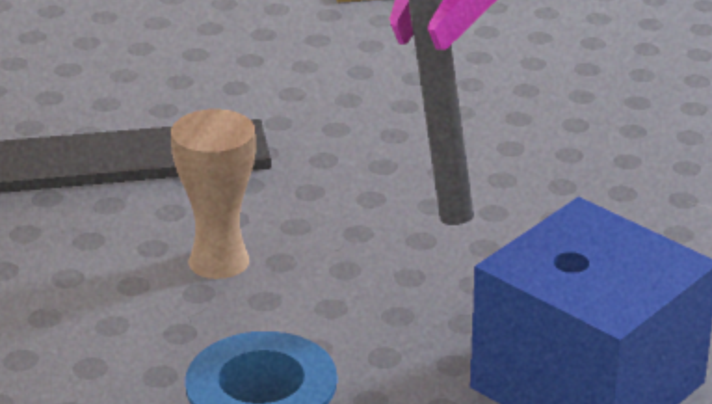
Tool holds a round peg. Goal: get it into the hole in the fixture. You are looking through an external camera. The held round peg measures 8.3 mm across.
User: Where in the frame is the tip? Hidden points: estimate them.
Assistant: [456, 216]

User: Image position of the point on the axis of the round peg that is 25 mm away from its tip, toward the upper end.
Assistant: [443, 123]

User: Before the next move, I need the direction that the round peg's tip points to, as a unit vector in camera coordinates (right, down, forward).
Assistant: [0.09, 0.87, 0.48]

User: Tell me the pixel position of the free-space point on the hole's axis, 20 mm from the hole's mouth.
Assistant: [576, 191]

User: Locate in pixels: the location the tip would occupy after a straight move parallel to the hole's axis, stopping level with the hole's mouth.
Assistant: [456, 227]

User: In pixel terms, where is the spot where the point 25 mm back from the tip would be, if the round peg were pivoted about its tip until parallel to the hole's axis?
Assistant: [459, 126]

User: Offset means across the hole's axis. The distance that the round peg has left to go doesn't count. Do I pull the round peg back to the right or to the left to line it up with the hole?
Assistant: right

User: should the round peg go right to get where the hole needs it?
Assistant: yes

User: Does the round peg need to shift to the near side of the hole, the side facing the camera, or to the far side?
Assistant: near

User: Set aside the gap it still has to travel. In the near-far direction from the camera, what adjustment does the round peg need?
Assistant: Move it nearer the camera.

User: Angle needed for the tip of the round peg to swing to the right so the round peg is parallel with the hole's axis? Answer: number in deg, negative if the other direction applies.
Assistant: -9

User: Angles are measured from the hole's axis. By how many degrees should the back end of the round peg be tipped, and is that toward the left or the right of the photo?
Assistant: 9°, toward the right.

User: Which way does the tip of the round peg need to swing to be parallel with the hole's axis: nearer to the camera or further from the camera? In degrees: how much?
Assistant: further, 4 degrees

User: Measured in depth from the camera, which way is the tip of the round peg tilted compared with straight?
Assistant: Toward the camera
